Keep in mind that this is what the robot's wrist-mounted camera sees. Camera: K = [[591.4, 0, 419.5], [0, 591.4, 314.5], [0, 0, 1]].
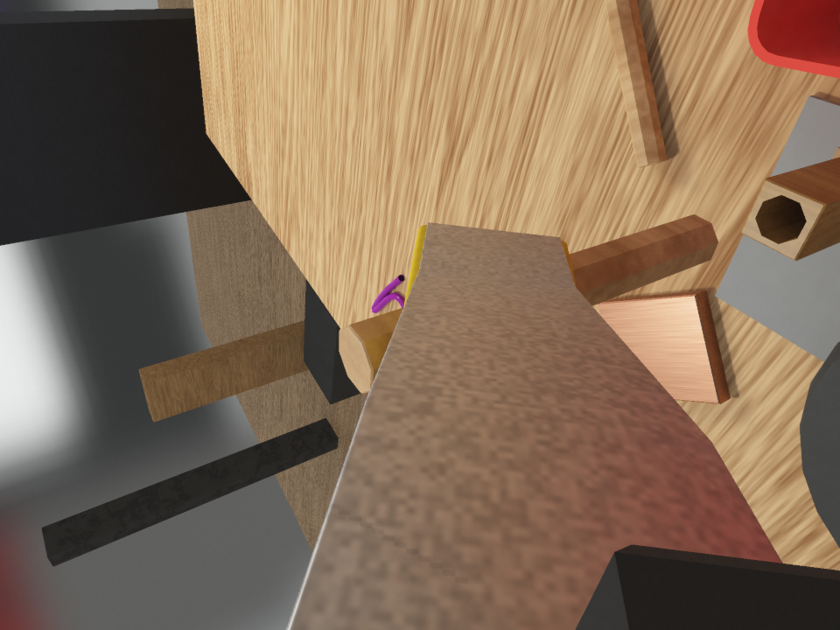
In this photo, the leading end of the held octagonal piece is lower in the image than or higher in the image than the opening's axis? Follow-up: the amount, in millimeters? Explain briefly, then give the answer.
Tip at x=694, y=239, opening at x=780, y=219
Gap along the axis ≈ 33.3 mm
Pushed straight in, it lands at x=773, y=212
Its miss has a component of 8.6 px toward the top of the picture
Scale that way ≈ 3.88 px/mm
Offset = 8.6 / 3.88 = 2.2 mm
Answer: higher, 2.2 mm
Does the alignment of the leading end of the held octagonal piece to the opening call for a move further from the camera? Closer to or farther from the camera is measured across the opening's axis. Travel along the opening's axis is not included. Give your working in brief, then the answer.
Tip at x=694, y=239, opening at x=780, y=219
Gap along the axis ≈ 33.3 mm
Pushed straight in, it lands at x=773, y=212
Its miss has a component of 3.2 px further from the camera
Scale that way ≈ 3.98 px/mm
Offset = 3.2 / 3.98 = 0.8 mm
Answer: no
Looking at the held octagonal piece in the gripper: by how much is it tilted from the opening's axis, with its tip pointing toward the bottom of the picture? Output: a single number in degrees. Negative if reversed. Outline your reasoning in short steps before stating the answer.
Tip at x=694, y=239
50 mm back along its center line: x=534, y=296
If it were straight, that would be at x=534, y=294
The difference has a component of 2.3 px toward the bottom of the picture
At about 5.22 px/mm, that's 2.3 / 5.22 = 0.4 mm
Its back end leans asin(0.4 / 50) = 0° that way
Answer: 0
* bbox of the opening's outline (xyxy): [756, 195, 805, 243]
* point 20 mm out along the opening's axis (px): x=734, y=235
